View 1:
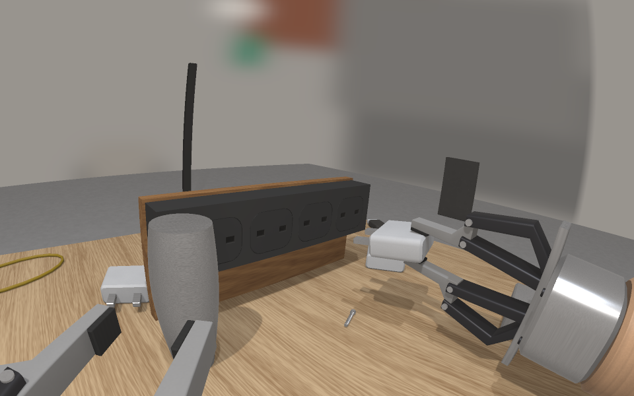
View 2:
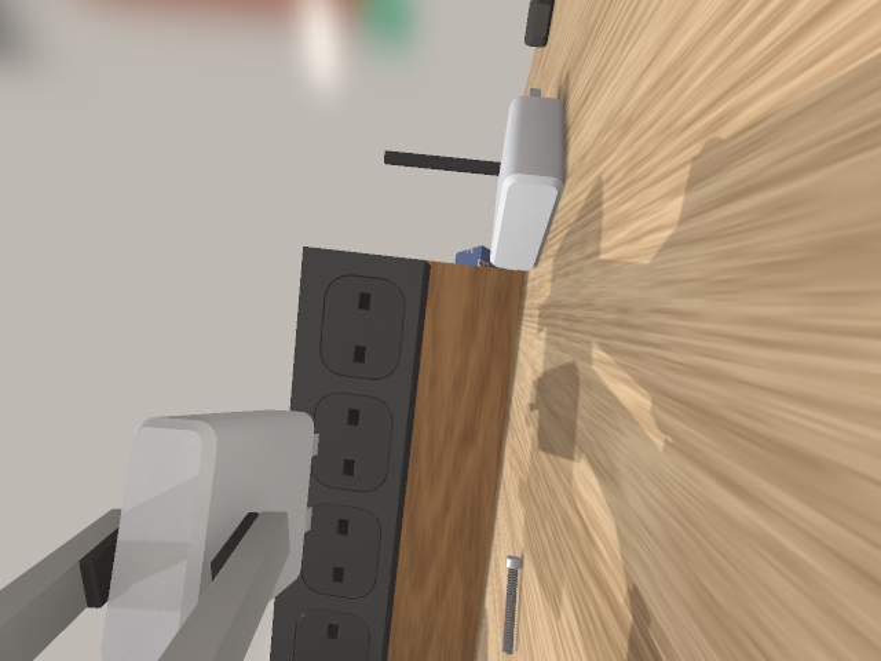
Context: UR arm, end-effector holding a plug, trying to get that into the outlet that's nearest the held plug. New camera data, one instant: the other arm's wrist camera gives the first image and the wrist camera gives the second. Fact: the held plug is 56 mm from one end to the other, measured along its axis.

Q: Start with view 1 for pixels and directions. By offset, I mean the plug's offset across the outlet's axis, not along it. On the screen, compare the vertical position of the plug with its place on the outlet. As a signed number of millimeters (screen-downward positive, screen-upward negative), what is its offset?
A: -1.6 mm
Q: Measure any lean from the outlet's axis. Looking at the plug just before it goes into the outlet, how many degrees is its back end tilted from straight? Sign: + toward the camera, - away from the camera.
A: -8°
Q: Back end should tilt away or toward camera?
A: toward
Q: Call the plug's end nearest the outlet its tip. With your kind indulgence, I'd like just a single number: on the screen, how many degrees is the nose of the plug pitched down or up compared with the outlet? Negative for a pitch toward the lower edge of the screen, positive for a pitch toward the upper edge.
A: -12°
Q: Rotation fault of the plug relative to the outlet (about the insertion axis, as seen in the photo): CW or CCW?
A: CCW
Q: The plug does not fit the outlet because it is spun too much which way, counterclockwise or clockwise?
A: counterclockwise
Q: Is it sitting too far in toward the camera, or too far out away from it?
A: Too far out away from it
